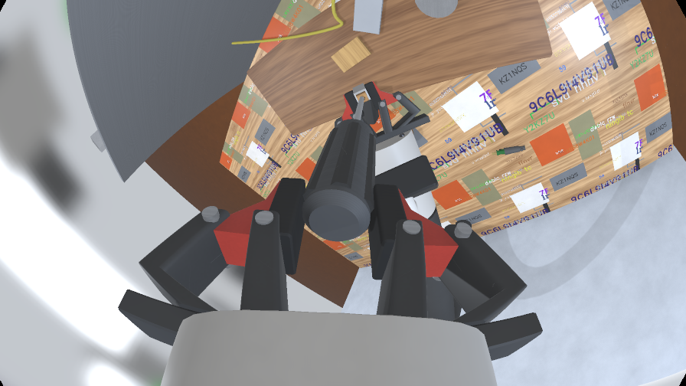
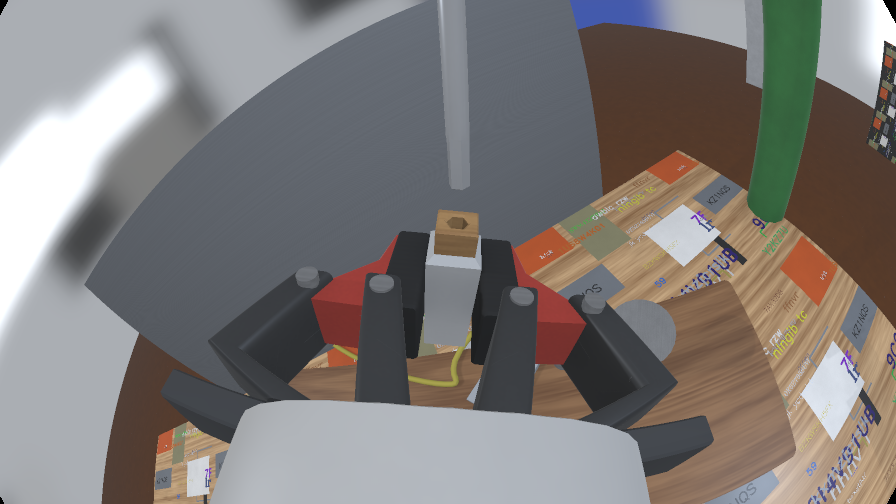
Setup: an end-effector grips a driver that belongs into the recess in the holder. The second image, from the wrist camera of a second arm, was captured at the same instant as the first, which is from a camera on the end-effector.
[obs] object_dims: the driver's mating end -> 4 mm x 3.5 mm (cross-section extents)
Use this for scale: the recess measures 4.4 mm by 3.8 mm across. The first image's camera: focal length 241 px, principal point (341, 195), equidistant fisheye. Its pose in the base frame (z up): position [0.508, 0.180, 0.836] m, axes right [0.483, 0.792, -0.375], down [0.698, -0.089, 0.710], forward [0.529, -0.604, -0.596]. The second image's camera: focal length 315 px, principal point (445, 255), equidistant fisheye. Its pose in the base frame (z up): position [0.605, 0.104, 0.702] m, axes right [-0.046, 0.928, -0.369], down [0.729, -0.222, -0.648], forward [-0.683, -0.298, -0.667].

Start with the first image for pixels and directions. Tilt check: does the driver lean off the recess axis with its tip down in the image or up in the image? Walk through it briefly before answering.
Tip at (361, 98)
50 mm back along its center line: (357, 119)
If it were straight, that would be at (366, 115)
The difference has a component of 4.0 px down in the image
At about 1.6 px/mm, that's 4.0 / 1.6 = 2.5 mm
Its back end leans asin(2.5 / 50) = 3° that way, so its tip points up in the image
Answer: Up
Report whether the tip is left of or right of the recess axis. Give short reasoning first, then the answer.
Tip at (361, 98), recess at (362, 98)
Gap along the axis ≈ 7.2 mm
Pushed straight in, it lands at (361, 96)
Its miss has a component of 1.3 px left
Scale that way ≈ 1.23 px/mm
Offset = 1.3 / 1.23 = 1.1 mm
Answer: Left
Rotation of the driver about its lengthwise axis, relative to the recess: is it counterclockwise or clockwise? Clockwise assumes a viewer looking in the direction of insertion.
Clockwise
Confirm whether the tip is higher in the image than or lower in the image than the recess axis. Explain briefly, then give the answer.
Tip at (361, 98), recess at (362, 98)
Gap along the axis ≈ 7.2 mm
Pushed straight in, it lands at (361, 96)
Its miss has a component of 1.5 px up in the image
Scale that way ≈ 1.18 px/mm
Offset = 1.5 / 1.18 = 1.3 mm
Answer: Higher
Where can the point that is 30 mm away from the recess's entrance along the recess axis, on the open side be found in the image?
(365, 106)
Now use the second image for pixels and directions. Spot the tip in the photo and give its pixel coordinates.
(459, 185)
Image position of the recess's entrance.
(457, 221)
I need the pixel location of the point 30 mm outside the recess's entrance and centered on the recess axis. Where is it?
(474, 65)
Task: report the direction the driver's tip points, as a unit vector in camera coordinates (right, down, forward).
[0.06, 0.72, 0.69]
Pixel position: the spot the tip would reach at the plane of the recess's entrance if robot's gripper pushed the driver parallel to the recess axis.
(456, 216)
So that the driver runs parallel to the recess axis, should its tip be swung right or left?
Left
